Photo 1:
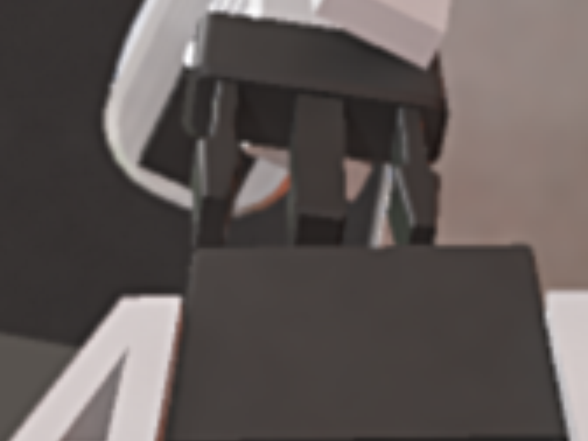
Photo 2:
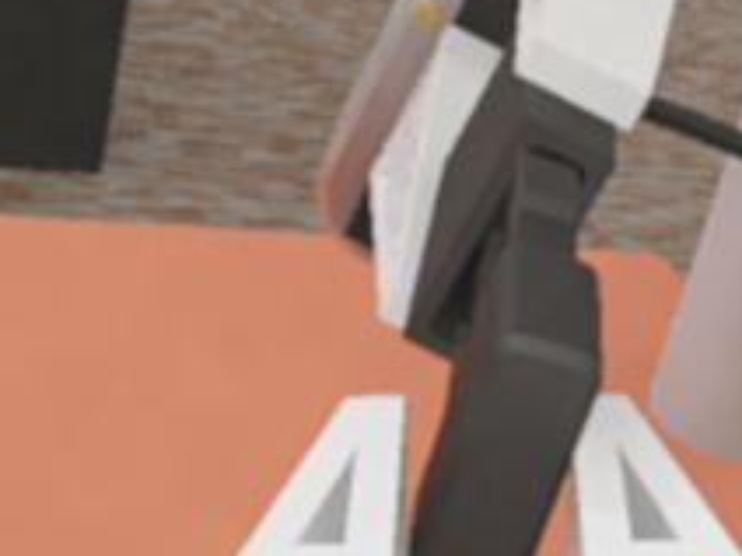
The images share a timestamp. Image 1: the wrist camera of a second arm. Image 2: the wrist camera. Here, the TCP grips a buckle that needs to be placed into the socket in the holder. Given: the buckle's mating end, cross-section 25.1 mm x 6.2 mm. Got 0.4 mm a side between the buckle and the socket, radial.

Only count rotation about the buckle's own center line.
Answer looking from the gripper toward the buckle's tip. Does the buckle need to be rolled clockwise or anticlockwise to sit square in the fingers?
Anticlockwise

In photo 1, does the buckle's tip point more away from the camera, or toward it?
Toward

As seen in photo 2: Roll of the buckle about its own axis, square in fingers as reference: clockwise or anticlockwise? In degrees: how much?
Clockwise, 18 degrees

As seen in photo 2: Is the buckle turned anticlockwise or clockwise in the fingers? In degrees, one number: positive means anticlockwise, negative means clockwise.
-18
